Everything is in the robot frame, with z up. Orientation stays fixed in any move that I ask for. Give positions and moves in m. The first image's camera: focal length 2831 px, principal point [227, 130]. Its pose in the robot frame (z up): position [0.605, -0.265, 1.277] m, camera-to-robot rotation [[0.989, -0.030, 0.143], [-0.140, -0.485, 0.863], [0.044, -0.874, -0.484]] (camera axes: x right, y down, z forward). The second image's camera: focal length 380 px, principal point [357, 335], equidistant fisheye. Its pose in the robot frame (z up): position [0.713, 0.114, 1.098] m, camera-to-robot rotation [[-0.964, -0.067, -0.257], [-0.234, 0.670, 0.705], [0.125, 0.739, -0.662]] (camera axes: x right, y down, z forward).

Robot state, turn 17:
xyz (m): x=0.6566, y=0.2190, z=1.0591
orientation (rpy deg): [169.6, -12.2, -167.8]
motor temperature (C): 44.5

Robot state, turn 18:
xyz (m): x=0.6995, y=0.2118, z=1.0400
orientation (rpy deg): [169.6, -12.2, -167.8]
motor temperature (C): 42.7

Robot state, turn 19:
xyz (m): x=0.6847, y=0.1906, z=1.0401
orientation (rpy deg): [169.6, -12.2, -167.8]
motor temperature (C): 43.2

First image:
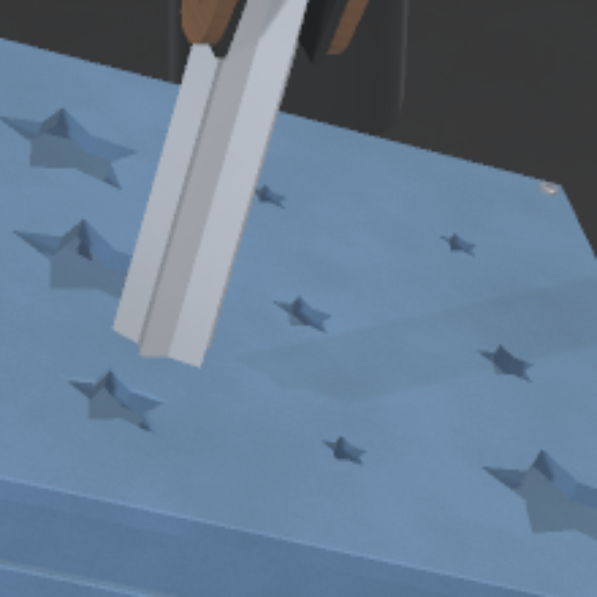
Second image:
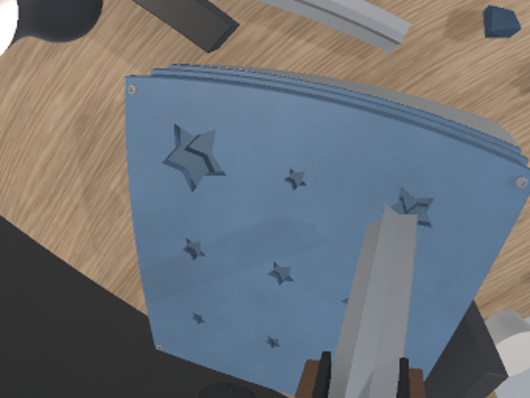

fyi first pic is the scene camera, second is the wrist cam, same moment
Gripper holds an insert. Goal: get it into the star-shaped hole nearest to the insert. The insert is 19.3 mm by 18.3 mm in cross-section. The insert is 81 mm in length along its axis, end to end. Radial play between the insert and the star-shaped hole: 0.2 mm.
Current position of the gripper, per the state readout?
x=0.6847, y=0.1906, z=1.0401

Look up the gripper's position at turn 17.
x=0.6566, y=0.2190, z=1.0591

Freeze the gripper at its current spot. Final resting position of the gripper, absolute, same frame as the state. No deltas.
x=0.6847, y=0.1906, z=1.0401

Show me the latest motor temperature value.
43.2 C
